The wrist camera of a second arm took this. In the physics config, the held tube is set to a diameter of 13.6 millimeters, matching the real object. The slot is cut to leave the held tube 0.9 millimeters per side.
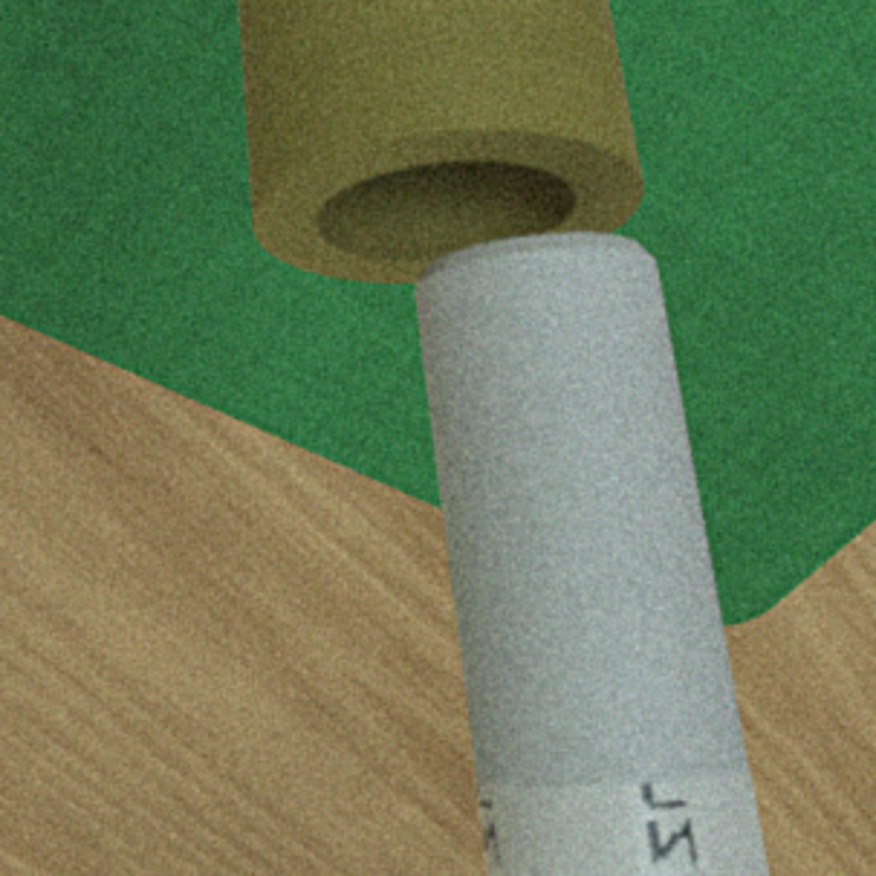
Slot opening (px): (444, 214)
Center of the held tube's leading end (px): (530, 261)
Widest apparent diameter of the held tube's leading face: 217 px
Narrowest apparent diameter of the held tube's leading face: 48 px
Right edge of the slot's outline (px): (575, 199)

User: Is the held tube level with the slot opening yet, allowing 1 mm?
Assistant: No
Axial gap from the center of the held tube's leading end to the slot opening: 4 mm
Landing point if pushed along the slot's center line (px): (521, 197)
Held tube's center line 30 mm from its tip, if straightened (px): (617, 834)

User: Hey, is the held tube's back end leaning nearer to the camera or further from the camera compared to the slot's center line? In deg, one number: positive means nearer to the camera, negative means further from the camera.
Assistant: -7

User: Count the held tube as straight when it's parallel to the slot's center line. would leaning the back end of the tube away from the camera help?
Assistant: no

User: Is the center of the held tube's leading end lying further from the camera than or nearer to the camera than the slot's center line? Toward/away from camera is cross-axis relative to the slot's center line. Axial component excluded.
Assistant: Nearer

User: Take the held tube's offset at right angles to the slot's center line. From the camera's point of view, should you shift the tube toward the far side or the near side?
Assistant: The far side

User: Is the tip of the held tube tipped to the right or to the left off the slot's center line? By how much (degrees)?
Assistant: 0°
